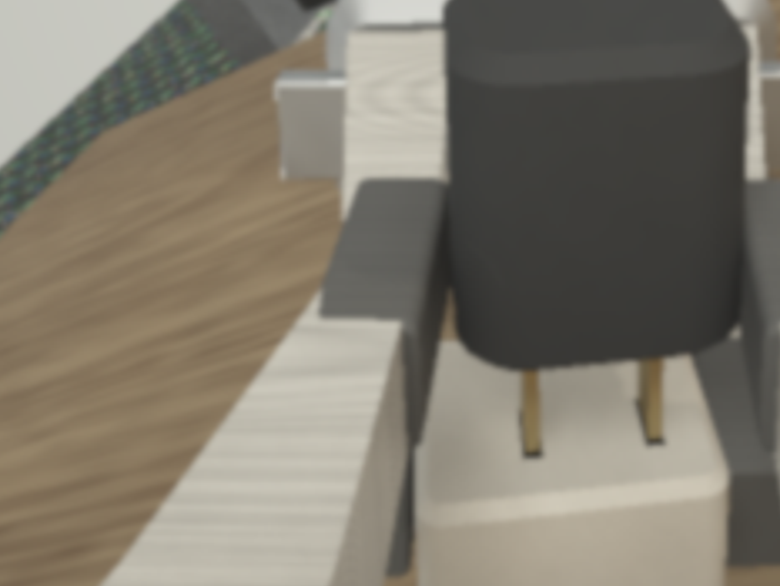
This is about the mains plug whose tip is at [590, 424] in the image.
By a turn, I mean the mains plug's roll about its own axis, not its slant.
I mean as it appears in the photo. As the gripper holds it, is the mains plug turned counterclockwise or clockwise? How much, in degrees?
Counterclockwise, 8°
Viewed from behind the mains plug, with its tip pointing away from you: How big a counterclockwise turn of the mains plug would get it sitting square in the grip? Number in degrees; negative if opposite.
-8
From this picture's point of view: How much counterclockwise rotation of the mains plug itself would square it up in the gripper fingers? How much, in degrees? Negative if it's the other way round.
-8
